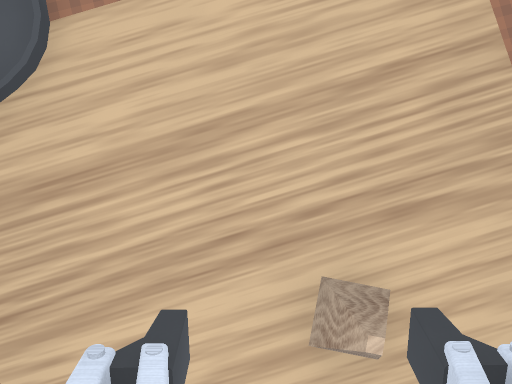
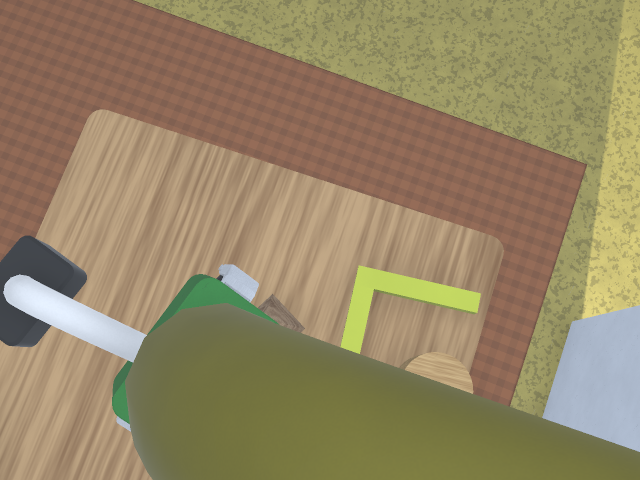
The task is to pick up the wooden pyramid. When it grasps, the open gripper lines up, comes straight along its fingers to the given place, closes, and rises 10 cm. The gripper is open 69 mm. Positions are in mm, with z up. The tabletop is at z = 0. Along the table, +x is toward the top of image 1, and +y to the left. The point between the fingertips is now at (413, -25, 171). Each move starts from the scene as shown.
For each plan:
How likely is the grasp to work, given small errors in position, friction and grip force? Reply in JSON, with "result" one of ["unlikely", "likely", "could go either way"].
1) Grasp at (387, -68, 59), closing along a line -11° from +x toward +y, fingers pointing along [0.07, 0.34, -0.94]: {"result": "likely"}
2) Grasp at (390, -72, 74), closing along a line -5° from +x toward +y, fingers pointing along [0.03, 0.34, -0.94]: {"result": "could go either way"}
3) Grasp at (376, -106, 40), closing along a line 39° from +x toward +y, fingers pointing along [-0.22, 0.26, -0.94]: {"result": "unlikely"}
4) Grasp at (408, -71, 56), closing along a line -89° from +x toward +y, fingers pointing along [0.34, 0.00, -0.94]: {"result": "unlikely"}
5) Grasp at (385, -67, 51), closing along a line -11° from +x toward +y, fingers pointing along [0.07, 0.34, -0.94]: {"result": "likely"}
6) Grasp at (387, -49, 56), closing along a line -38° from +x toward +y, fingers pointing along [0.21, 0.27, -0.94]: {"result": "unlikely"}
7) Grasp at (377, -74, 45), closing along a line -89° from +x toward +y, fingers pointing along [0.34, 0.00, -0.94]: {"result": "likely"}
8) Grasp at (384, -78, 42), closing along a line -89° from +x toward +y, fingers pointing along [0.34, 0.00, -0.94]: {"result": "likely"}
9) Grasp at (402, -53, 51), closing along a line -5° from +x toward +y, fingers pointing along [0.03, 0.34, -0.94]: {"result": "unlikely"}
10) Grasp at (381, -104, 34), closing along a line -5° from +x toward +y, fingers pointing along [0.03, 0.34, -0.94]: {"result": "unlikely"}
